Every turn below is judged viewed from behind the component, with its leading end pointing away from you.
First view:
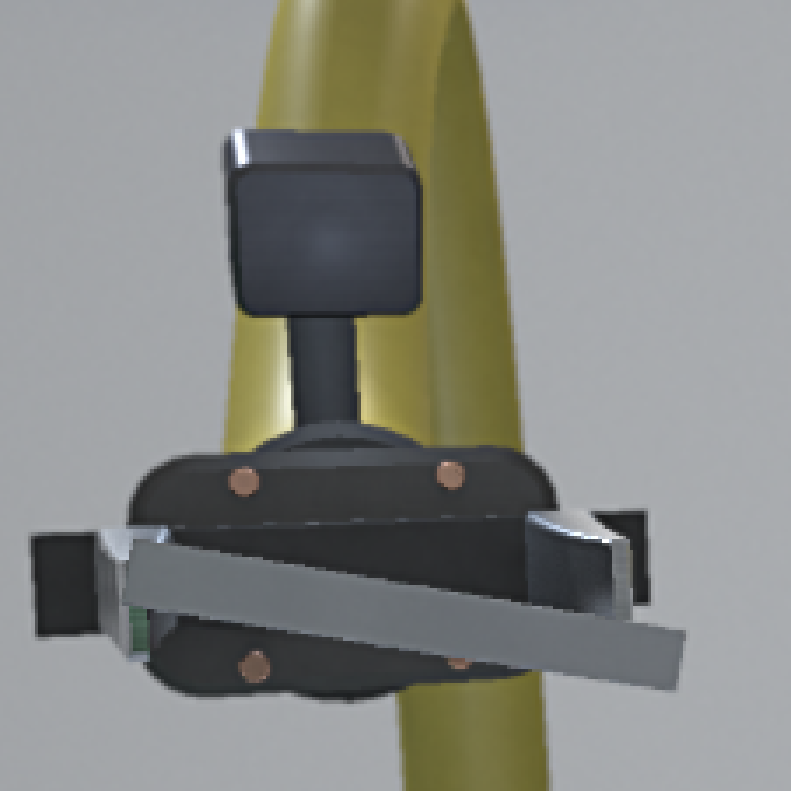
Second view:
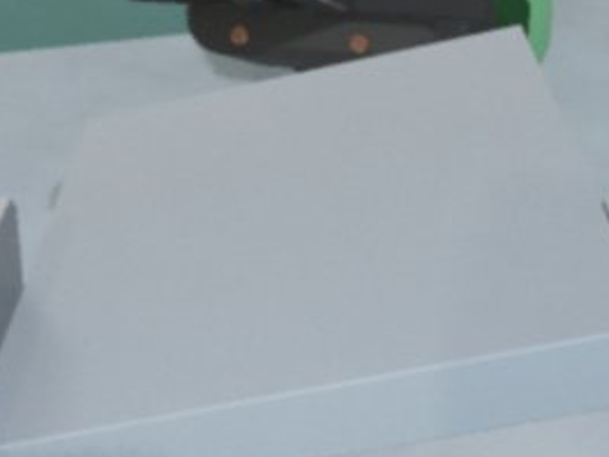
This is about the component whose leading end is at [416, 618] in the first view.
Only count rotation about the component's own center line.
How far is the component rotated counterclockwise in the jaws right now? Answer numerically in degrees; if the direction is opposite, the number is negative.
+13
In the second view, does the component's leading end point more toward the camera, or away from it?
Away
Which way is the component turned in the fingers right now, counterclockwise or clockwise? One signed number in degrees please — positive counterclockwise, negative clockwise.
+13
